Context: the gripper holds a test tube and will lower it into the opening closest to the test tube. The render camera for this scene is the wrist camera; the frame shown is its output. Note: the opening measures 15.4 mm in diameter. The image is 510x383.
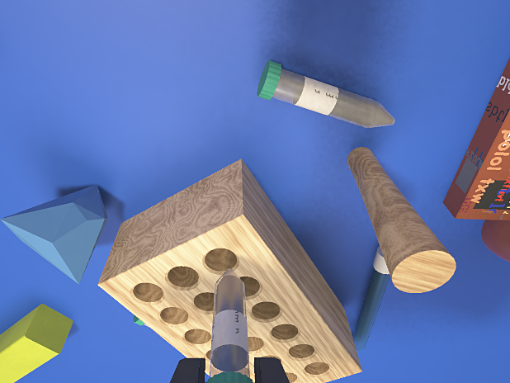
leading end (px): (229, 271)
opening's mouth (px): (220, 261)
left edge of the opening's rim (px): (204, 261)
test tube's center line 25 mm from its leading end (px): (229, 309)
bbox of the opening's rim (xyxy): [204, 249, 236, 273]
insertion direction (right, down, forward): [0.00, -0.59, 0.81]
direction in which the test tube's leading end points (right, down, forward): [-0.01, -0.43, 0.90]
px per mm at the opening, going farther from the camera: 1.5
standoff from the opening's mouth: 8 mm
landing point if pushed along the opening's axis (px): (229, 259)

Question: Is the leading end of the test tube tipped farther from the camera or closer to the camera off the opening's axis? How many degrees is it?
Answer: 11 degrees farther

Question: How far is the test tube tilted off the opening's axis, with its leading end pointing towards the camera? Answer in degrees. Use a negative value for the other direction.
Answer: -11

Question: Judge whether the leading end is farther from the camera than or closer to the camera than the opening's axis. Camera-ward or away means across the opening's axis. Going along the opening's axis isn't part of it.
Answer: closer

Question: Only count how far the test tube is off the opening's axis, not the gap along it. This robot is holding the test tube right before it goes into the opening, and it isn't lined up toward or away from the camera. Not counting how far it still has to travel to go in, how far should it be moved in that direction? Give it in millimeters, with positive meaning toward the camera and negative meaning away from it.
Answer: -2 mm
